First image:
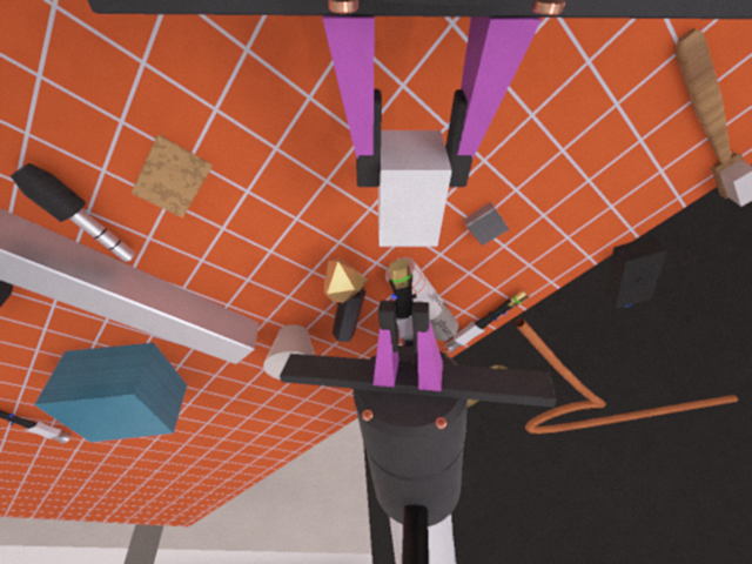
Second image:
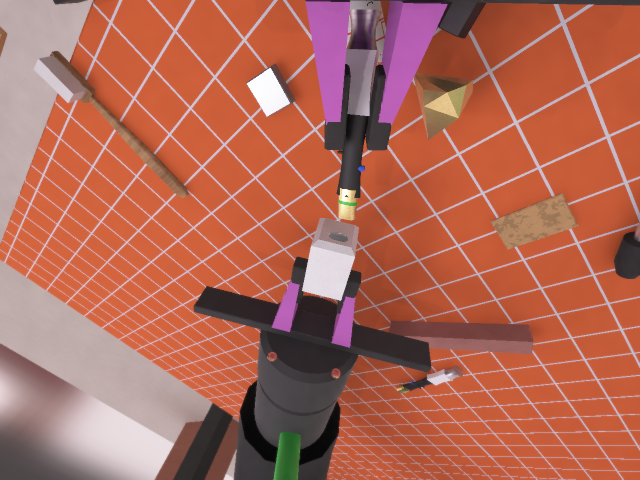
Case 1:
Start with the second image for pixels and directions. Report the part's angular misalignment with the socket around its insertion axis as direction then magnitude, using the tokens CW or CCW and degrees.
CW 13
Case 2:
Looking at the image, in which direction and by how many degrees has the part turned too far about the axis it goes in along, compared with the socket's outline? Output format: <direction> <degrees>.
clockwise 13
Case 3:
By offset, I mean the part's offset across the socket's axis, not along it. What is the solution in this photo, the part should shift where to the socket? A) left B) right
A
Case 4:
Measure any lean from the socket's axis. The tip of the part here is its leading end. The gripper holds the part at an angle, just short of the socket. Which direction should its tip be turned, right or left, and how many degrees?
Left, 9 degrees
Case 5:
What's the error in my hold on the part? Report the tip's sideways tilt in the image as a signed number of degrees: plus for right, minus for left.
9°
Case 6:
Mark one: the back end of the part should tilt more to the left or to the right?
right
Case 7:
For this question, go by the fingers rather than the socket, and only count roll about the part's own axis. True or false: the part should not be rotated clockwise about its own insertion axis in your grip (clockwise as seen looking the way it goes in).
True
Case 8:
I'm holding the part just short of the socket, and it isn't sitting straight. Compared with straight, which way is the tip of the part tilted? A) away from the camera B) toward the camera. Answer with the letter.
B
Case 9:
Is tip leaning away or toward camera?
toward
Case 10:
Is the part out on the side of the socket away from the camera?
No
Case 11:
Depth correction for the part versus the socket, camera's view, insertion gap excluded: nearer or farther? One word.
farther
